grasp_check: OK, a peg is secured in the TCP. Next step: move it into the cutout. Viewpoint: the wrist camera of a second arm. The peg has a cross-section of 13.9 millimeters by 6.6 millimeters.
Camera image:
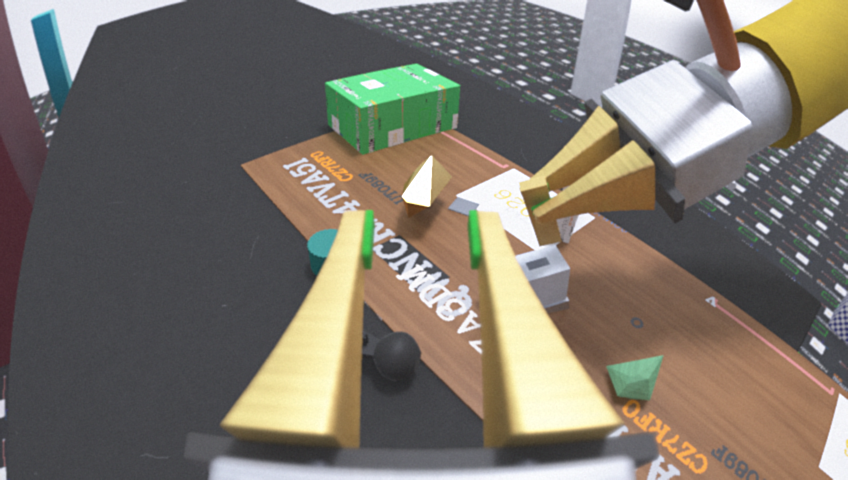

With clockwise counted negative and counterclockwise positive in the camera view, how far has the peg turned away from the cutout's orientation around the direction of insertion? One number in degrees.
-16°
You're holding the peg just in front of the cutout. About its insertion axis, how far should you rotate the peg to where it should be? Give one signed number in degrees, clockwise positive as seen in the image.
-16°
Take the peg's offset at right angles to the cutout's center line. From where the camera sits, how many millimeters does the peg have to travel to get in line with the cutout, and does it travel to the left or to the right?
6.3 mm, to the left
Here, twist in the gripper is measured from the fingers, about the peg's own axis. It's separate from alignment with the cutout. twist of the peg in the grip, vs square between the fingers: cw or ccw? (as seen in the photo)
cw
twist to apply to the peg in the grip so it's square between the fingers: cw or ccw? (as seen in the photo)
ccw
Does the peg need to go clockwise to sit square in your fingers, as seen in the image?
No
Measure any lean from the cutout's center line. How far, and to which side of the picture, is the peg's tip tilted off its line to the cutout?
12° to the right
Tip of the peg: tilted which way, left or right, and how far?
12° to the right
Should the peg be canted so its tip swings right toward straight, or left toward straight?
Left
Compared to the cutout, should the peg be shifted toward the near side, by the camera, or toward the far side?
Toward the near side, 3.5 mm.
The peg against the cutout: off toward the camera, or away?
away
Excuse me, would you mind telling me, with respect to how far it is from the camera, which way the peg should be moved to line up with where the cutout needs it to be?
Nearer the camera
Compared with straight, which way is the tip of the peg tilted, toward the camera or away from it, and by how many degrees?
Away from the camera, 13°
